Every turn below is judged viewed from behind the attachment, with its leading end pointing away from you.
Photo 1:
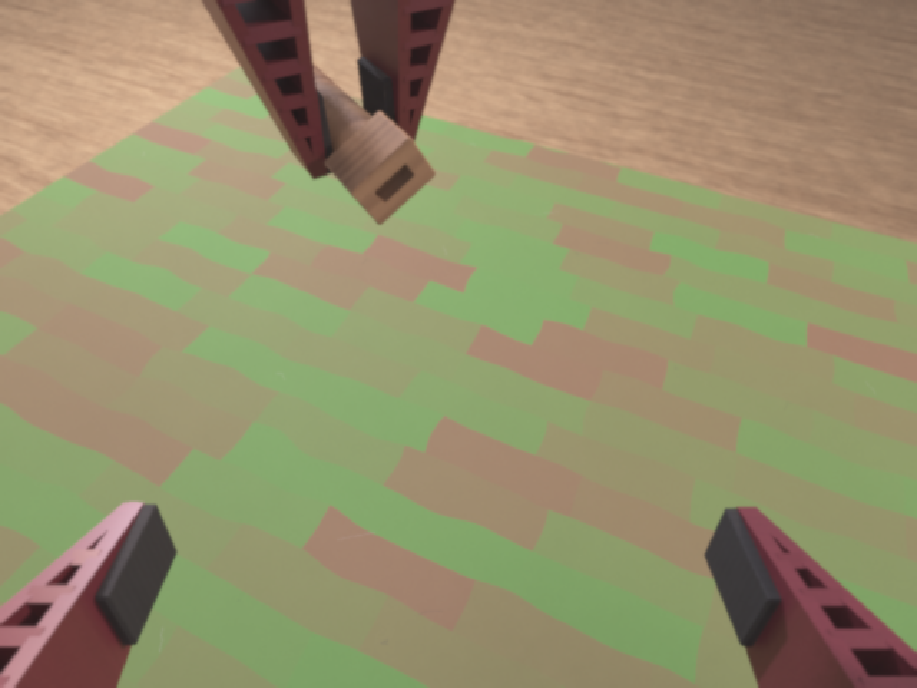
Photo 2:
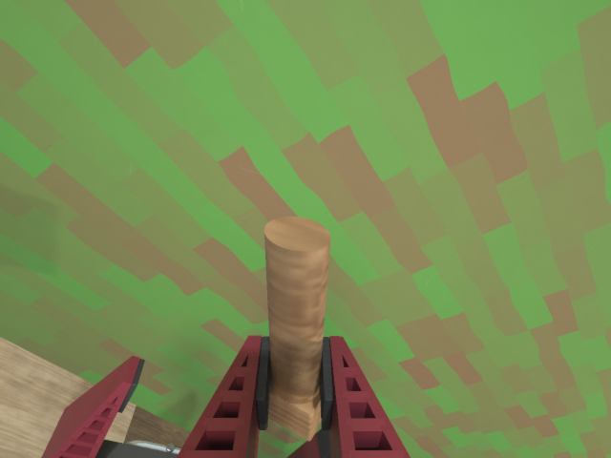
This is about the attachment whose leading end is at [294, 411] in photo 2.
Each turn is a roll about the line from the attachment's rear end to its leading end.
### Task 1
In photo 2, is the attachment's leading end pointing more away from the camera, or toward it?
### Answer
Away

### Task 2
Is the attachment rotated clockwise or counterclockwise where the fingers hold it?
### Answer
Clockwise

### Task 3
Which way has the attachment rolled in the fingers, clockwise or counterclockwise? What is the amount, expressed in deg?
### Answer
29° clockwise
